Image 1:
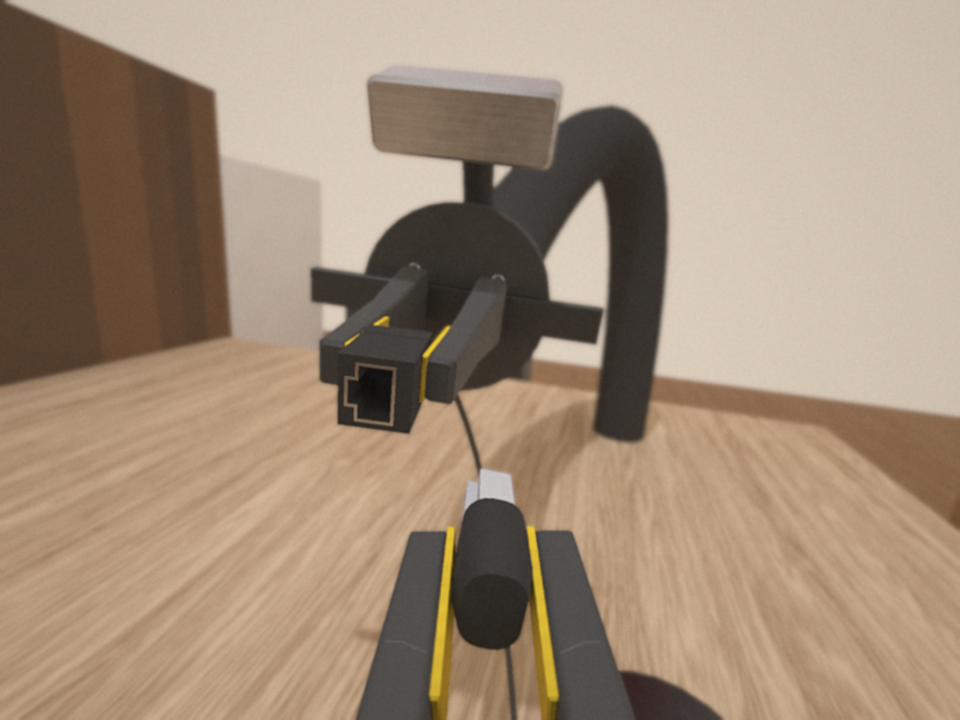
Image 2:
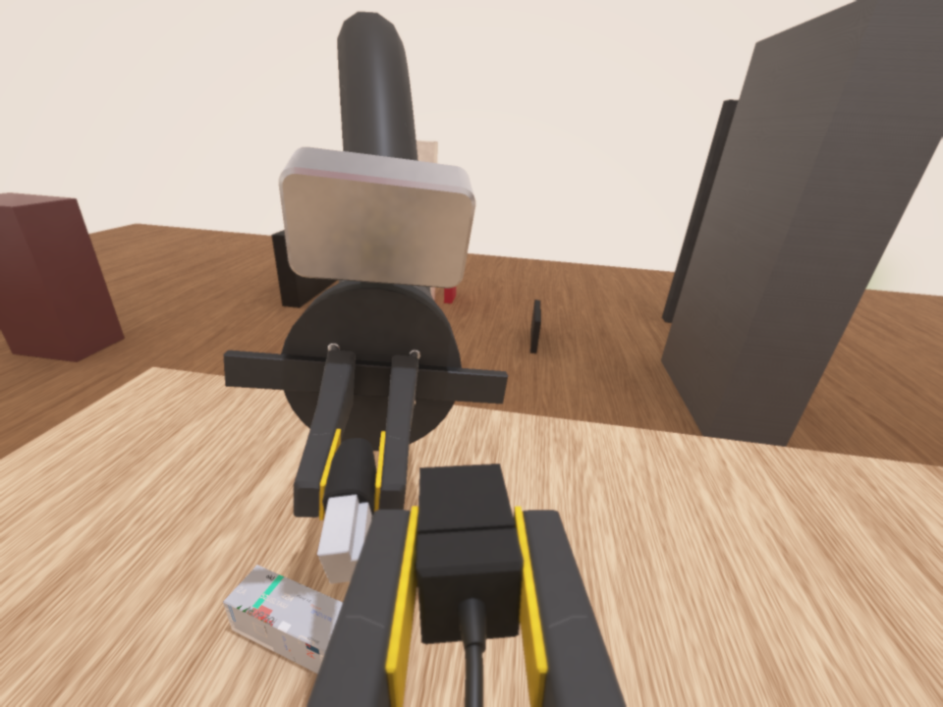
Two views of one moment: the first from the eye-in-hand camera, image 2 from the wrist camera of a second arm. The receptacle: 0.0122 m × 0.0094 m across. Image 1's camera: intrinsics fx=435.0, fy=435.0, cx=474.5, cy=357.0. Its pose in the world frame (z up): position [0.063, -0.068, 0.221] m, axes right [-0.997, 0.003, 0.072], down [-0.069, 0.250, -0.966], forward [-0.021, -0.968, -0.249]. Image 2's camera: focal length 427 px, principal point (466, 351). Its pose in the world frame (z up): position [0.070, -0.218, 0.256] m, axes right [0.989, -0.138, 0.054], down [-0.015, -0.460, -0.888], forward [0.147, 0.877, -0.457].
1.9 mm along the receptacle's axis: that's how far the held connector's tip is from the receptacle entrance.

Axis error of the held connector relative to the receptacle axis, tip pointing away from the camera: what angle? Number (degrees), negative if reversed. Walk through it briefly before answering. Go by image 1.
If it were straight, the held connector would be seen about 37° from end-on
It's seen about 27° from end-on
Its tail end leans 37 - 27 = 10° toward the camera, so its tip points away from the camera
So: 10

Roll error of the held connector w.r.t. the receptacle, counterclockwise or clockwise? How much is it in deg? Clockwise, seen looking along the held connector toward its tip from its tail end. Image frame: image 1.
clockwise, 4°

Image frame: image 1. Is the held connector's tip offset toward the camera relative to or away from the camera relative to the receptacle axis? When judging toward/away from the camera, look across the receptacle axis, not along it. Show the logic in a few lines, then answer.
Image 1: tip at (490, 495), receptacle at (374, 394)
Image 2: tip at (338, 568), receptacle at (460, 498)
Let g be the gap along the axis, d the offset away from image 1's camera, and s the offset to the right in image 1
s ≈ 29.8 mm
In image 1 it looks 4.5 mm out along the axis: 0.48 g + 0.83 d - 0.29 s = 4.5
In image 2 it looks -11.7 mm out along the axis: 0.67 g - 0.74 d - 0.07 s = -11.7
Solving: g = 1.9 mm, d = 14.7 mm
So: away

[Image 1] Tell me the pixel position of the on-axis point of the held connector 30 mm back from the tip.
(491, 589)

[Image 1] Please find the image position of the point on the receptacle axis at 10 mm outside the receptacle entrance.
(359, 416)

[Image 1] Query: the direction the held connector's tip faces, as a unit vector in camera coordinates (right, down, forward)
[0.03, -0.16, 0.99]

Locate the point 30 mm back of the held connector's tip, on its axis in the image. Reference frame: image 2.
(355, 465)

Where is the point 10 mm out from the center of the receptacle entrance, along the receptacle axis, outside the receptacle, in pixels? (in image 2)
(457, 467)

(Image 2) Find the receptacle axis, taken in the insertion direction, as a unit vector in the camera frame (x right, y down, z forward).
[0.08, 0.39, -0.92]

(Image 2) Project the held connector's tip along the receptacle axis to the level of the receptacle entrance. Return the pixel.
(337, 576)

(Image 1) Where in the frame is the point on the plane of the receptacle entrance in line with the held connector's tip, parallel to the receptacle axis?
(490, 490)
